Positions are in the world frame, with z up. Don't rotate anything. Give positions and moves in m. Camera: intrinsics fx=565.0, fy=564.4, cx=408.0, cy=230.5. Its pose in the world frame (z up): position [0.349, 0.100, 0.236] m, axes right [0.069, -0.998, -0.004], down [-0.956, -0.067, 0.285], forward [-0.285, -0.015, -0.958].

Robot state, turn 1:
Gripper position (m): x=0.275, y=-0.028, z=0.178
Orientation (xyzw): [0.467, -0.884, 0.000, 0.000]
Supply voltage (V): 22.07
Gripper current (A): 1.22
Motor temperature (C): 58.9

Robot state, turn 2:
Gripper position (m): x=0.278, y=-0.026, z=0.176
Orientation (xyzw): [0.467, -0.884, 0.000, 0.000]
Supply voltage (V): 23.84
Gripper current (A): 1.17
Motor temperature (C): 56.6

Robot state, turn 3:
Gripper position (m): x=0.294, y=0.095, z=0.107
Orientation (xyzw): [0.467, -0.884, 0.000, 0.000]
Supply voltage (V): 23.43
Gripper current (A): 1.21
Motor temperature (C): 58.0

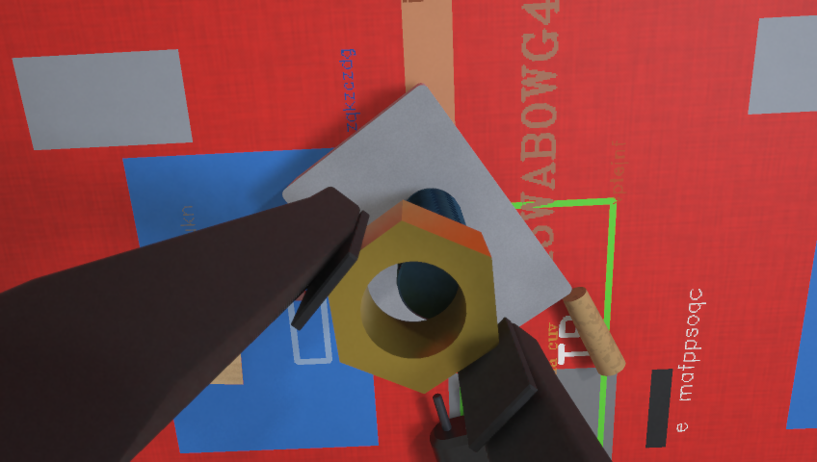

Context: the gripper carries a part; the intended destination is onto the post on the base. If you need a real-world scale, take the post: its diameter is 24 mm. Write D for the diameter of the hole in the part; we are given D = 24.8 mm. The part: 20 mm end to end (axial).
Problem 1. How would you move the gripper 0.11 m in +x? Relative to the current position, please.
x=0.110, y=0.000, z=0.000

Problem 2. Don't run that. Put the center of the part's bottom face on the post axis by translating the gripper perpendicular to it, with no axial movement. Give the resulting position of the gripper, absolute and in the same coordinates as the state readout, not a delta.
x=0.293, y=0.088, z=0.107

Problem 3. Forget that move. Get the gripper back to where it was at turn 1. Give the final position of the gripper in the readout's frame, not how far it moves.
x=0.275, y=-0.028, z=0.178
